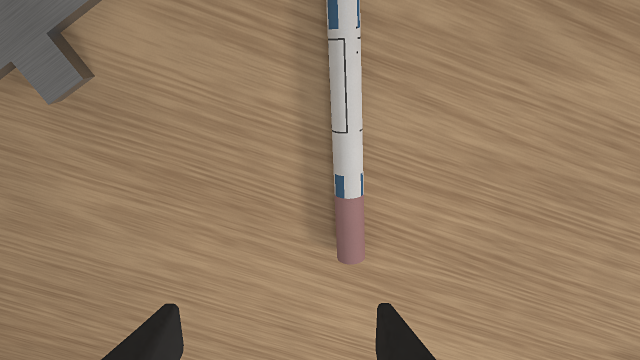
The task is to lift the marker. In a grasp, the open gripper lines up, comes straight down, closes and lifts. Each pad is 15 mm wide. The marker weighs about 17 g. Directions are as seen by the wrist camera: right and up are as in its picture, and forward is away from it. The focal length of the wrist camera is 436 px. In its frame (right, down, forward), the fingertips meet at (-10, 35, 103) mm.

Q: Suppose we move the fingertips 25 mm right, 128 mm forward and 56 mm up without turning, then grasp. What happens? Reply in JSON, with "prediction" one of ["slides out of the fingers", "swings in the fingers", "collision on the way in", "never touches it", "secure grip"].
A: {"prediction": "secure grip"}
